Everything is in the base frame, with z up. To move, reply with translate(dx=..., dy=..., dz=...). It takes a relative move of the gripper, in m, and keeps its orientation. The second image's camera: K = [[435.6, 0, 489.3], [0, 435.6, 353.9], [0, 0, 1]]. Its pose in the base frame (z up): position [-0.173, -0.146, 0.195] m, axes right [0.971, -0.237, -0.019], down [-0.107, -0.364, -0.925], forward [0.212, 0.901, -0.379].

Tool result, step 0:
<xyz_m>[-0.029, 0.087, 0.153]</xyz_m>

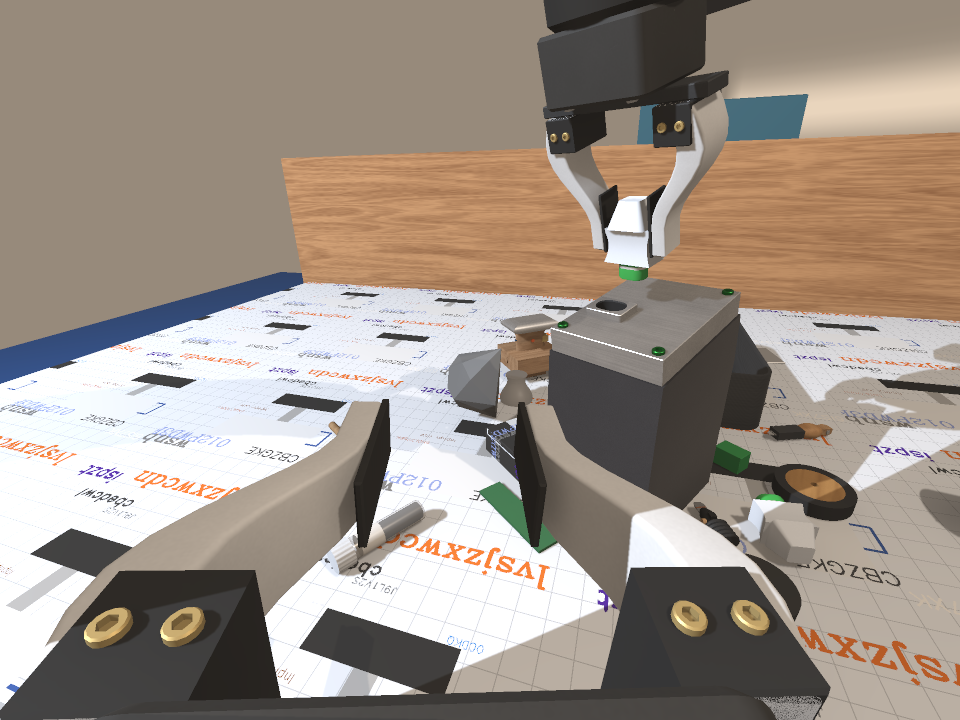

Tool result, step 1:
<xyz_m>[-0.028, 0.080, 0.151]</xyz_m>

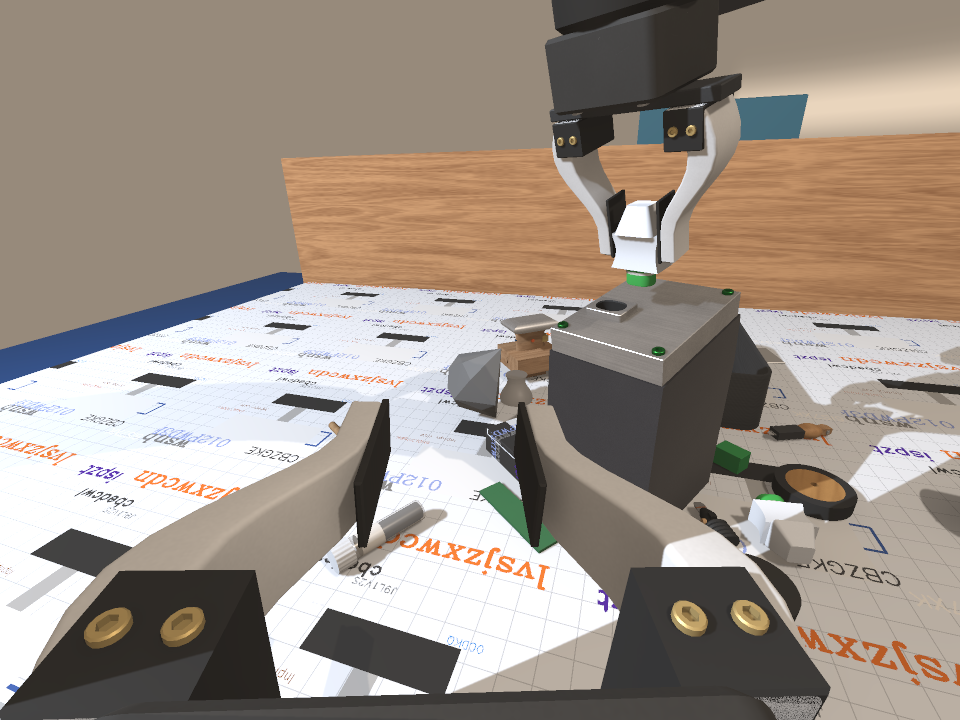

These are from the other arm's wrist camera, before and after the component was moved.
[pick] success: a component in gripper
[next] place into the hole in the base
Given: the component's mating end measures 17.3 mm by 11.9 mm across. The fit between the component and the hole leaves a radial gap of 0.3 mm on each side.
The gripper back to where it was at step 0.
translate(dx=-0.001, dy=0.007, dz=0.002)
